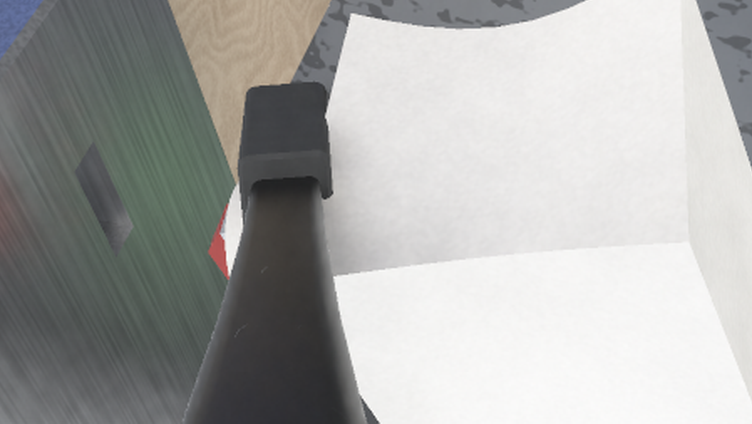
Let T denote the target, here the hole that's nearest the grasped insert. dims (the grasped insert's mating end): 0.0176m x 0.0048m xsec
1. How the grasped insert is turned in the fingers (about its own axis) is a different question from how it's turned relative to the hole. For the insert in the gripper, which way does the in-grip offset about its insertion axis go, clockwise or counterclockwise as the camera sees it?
counterclockwise
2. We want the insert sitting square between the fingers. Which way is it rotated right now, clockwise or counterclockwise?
Right now it's rotated counterclockwise, by 25.1°.
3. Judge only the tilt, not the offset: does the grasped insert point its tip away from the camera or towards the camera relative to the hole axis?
away
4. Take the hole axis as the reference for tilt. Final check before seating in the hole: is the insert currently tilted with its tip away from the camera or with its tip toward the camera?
It is tilted with its tip 5.9° away from the camera.
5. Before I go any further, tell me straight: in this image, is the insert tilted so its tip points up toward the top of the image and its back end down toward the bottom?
No
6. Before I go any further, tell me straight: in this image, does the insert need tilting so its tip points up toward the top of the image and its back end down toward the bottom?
Yes
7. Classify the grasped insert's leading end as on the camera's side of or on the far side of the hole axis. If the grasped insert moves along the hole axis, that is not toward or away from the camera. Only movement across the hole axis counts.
far side
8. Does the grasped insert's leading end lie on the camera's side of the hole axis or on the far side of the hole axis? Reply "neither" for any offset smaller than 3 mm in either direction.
far side
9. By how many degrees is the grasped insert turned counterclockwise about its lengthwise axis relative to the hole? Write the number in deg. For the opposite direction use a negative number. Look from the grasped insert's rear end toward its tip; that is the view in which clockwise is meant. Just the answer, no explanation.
0.0
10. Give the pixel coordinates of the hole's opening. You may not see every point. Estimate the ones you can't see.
[105, 200]
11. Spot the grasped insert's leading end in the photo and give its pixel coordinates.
[224, 264]
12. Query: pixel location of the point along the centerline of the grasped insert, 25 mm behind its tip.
[399, 244]
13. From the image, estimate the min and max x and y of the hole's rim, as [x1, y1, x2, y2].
[74, 140, 133, 257]
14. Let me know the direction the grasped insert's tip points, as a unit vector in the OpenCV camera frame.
[-0.89, 0.19, 0.41]
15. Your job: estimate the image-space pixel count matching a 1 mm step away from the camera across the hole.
3.8
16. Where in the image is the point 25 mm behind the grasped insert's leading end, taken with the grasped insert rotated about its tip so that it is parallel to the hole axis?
[404, 300]
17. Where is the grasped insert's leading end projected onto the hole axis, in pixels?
[217, 221]
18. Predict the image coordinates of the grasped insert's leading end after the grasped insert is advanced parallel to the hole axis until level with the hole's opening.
[113, 242]
